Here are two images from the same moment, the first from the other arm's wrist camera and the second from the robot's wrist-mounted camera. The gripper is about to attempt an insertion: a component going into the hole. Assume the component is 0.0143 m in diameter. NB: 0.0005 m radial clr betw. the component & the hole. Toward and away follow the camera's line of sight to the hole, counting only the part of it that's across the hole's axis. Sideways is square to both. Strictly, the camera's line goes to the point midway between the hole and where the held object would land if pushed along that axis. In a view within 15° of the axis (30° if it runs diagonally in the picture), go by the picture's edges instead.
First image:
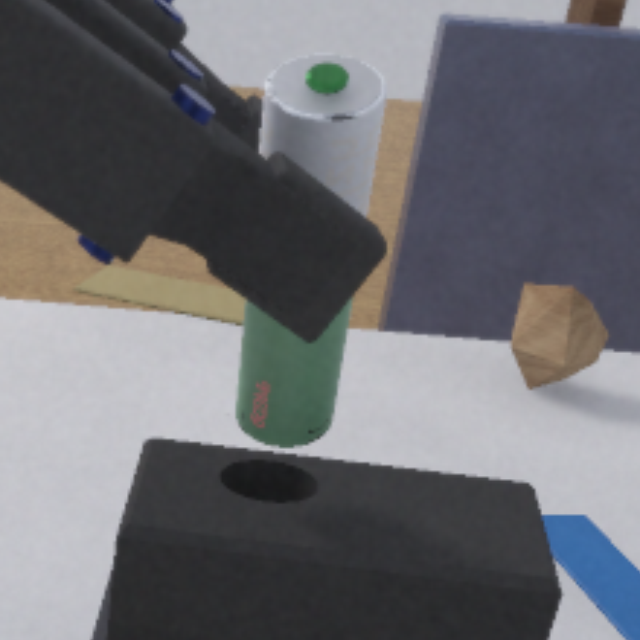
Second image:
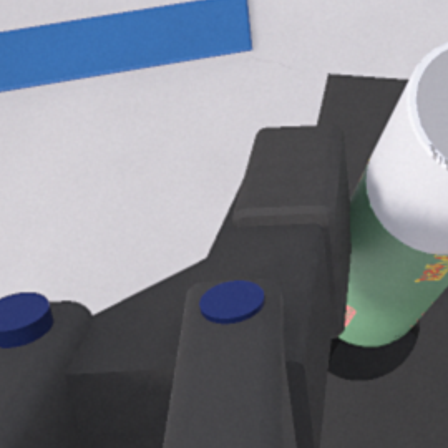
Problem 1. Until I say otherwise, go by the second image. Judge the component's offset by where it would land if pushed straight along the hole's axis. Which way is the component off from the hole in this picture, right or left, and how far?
Right, 1.9 mm
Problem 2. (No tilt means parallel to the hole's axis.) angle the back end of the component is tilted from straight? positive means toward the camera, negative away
+11°
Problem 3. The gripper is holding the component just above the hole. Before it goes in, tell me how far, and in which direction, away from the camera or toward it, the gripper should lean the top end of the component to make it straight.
11 degrees, away from the camera
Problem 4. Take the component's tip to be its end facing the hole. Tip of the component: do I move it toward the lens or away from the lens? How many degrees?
Toward the lens, 11°
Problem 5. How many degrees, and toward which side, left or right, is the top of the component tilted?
16 degrees, right
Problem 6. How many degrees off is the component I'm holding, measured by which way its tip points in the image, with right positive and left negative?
-16°
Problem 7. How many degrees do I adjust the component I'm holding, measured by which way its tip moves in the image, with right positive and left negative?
16°
